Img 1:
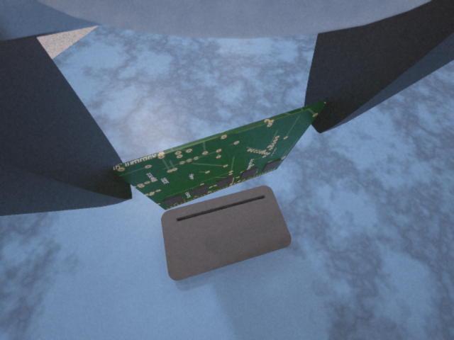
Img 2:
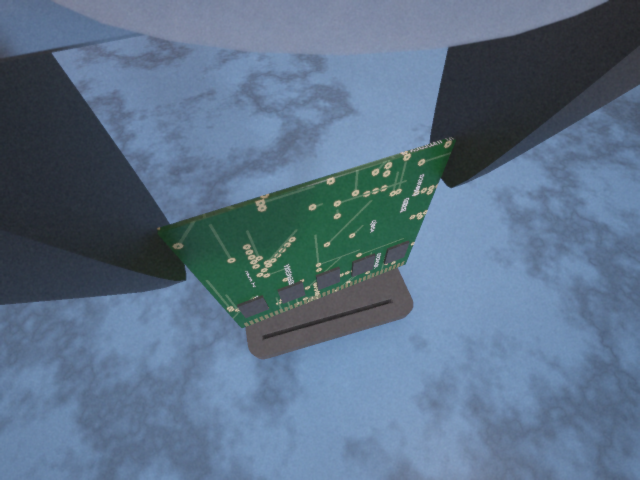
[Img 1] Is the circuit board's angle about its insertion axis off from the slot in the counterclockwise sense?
Yes.

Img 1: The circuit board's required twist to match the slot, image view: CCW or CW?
CW

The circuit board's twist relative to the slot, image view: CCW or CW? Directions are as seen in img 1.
CCW

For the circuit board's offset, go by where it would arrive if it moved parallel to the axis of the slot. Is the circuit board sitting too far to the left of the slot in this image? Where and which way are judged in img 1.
No

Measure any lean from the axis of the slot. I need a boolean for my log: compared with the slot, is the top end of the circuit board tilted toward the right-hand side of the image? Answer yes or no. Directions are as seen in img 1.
yes

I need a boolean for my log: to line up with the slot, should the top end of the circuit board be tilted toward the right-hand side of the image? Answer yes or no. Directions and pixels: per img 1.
no

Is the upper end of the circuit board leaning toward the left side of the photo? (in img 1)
No

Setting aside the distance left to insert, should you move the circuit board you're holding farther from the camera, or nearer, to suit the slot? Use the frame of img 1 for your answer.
Nearer

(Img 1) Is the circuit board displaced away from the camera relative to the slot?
Yes

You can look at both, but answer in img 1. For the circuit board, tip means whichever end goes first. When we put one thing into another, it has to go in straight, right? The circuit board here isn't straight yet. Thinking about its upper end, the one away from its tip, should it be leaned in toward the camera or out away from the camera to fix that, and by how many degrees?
Out away from the camera, 4 degrees.
